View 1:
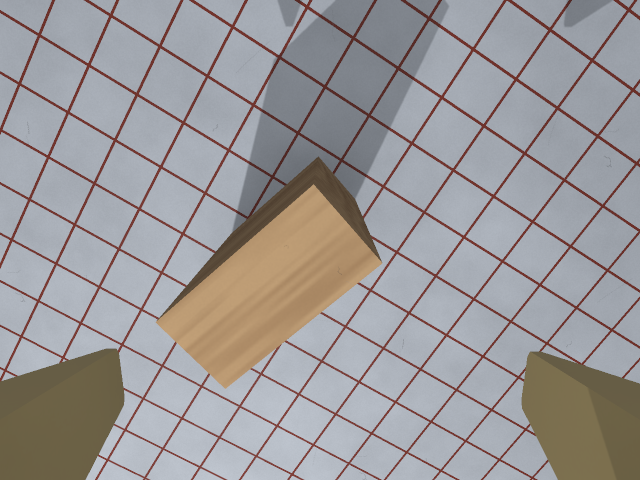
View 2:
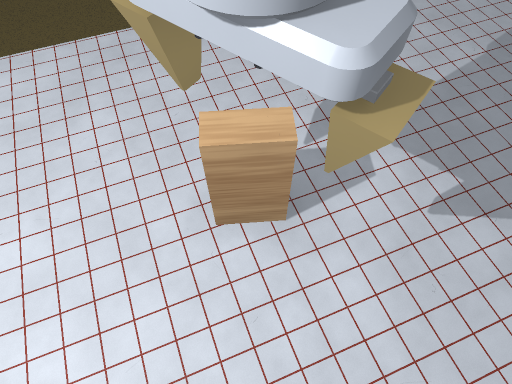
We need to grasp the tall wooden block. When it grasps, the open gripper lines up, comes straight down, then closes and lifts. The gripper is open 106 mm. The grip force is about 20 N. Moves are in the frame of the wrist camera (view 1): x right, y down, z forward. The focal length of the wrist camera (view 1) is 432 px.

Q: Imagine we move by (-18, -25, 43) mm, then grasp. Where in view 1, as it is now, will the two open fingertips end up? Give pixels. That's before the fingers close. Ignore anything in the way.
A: (127, 269) and (418, 271)

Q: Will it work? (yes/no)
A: yes

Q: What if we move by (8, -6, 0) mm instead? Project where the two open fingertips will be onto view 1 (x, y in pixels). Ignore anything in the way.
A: (153, 354) and (556, 356)

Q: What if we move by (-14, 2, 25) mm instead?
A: (113, 358) and (443, 360)

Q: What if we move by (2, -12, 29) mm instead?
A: (169, 311) and (490, 313)

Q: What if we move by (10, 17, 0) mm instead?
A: (158, 438) and (561, 441)

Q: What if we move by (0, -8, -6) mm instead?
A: (110, 349) and (536, 352)
